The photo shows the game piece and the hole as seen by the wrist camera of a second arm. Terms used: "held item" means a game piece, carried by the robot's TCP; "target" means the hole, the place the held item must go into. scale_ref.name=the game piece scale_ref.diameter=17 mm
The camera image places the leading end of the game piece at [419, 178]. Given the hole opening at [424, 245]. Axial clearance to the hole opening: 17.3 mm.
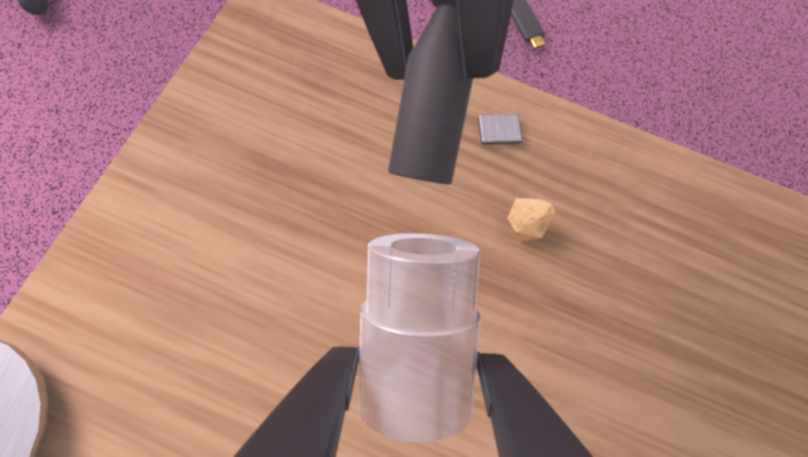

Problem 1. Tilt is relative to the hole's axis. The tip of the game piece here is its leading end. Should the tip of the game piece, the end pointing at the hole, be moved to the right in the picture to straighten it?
Yes
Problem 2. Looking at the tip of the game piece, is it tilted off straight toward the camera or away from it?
Toward
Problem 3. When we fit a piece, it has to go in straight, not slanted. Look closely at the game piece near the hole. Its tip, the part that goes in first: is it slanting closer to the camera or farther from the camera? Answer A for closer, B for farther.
A
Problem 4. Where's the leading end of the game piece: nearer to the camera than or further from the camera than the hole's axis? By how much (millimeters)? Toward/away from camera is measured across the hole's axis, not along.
2.5 mm further
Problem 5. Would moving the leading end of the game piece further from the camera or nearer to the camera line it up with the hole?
Nearer
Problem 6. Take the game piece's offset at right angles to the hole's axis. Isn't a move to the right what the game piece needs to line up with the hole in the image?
Yes
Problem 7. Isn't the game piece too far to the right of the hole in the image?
No
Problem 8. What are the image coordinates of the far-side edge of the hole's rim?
[424, 238]
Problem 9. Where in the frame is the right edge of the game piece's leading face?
[449, 184]
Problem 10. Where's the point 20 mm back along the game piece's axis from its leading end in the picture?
[434, 100]
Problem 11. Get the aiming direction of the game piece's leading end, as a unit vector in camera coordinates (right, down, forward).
[-0.19, 0.97, 0.16]
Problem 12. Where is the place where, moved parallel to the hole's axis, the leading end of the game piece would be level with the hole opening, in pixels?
[416, 243]
